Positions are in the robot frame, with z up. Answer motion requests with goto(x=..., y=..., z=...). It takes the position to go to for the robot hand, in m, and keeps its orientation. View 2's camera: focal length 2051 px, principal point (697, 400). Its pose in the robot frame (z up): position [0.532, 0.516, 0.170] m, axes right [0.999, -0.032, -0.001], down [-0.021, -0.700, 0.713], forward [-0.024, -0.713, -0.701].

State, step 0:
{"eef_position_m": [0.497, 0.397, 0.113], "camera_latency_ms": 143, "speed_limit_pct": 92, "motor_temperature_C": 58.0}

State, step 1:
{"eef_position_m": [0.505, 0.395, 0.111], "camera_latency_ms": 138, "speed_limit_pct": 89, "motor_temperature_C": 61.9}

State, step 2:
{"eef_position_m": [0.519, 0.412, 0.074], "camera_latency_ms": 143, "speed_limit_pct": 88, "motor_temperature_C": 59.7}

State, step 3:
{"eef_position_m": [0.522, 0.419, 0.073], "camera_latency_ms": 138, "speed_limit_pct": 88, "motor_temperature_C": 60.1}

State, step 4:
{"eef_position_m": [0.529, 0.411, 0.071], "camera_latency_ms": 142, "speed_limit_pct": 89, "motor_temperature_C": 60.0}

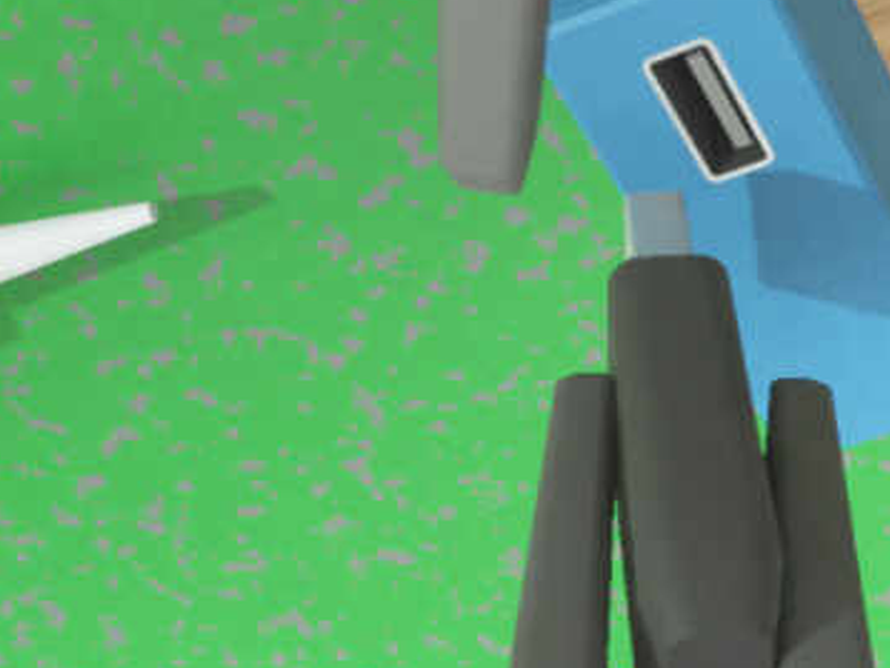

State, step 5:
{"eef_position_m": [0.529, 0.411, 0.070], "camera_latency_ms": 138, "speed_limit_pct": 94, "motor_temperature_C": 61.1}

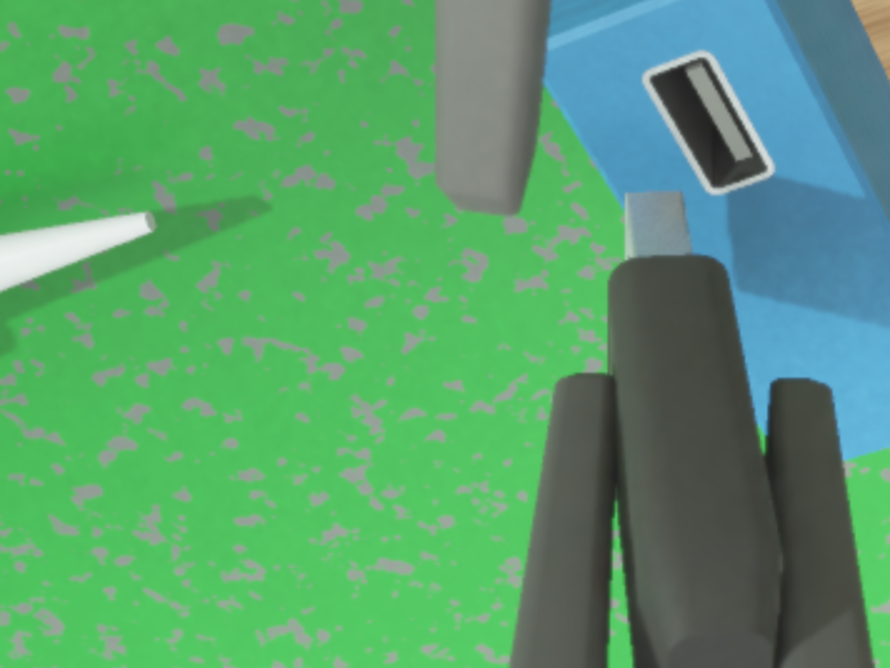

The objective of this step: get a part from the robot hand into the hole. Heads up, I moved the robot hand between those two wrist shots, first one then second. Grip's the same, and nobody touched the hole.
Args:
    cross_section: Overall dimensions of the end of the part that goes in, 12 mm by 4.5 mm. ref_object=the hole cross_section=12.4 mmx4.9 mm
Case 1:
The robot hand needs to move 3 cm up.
goto(x=0.529, y=0.411, z=0.100)
